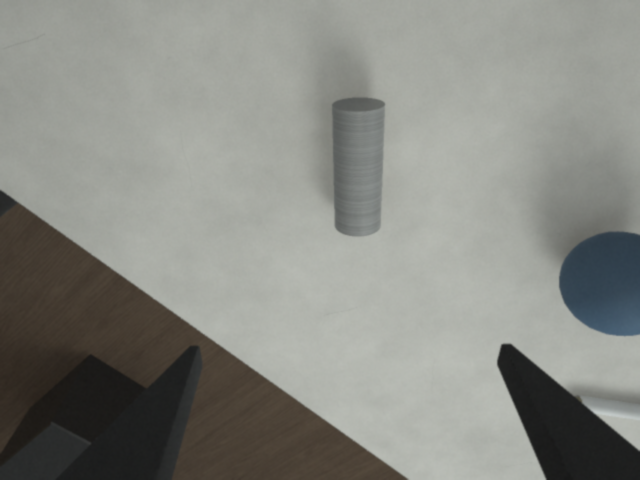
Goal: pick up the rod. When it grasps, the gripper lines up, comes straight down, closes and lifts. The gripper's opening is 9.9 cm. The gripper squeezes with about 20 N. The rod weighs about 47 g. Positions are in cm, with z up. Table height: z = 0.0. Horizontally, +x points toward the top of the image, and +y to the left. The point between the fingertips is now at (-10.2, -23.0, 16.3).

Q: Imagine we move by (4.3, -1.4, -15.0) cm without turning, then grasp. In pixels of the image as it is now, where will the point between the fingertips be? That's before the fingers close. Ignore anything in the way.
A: (360, 103)

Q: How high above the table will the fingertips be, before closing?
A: 1.2 cm

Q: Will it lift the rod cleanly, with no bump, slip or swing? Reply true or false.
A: true

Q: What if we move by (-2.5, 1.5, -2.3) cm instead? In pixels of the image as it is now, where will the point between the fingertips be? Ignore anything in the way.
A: (307, 359)

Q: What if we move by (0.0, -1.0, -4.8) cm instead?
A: (366, 270)
